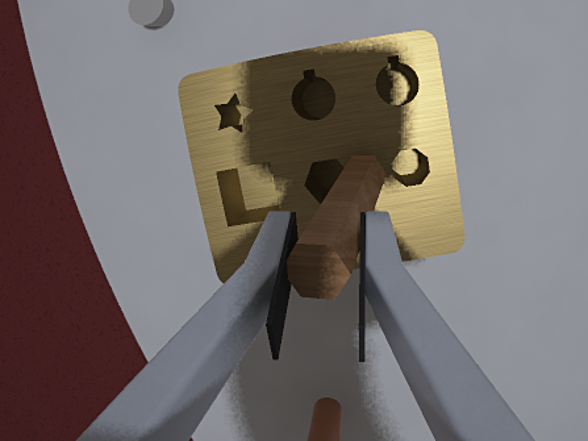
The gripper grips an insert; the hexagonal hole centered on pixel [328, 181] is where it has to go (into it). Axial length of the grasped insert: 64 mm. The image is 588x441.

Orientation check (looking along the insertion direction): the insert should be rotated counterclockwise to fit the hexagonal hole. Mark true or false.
True

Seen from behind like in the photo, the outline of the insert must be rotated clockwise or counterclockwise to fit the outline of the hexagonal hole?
counterclockwise

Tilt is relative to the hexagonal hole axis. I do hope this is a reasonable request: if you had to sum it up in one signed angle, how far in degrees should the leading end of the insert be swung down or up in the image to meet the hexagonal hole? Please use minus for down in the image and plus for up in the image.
-10°

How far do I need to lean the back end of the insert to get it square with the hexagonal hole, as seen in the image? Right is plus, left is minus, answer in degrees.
8°

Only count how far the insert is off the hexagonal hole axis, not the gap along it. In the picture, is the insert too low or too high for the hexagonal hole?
It's too high in the picture.

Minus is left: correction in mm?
-12.2 mm

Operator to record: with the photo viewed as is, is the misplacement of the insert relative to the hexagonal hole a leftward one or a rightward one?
Rightward
